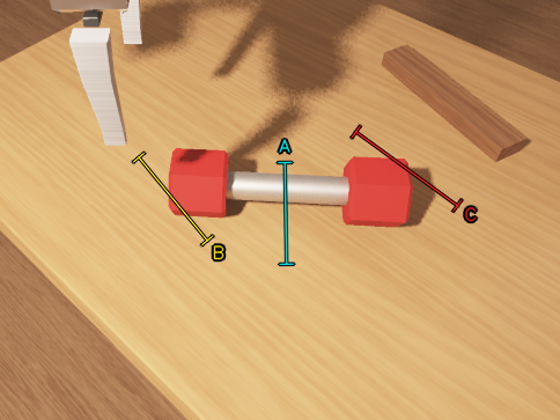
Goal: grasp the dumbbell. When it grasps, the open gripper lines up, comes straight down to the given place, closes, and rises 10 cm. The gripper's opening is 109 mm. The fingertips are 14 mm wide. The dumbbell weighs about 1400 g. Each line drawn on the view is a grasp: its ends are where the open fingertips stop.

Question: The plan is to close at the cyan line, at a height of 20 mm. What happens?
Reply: It's held firmly, and lifts cleanly.
